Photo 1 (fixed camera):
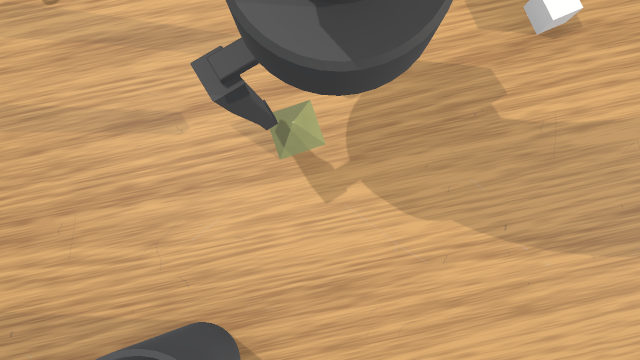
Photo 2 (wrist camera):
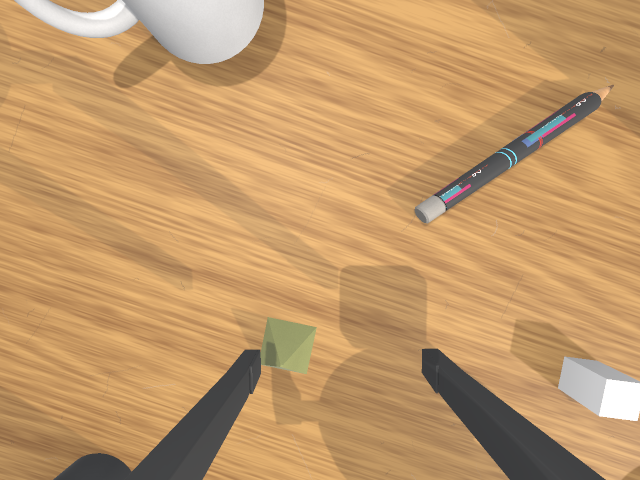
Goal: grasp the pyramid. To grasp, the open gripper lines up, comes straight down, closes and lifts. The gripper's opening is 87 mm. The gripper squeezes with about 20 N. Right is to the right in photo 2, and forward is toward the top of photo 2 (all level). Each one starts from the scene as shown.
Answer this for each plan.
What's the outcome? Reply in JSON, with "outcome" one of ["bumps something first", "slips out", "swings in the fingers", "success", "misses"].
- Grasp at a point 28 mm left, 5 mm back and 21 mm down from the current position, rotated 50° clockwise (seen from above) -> {"outcome": "slips out"}
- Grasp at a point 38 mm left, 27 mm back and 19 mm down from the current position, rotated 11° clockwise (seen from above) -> {"outcome": "misses"}
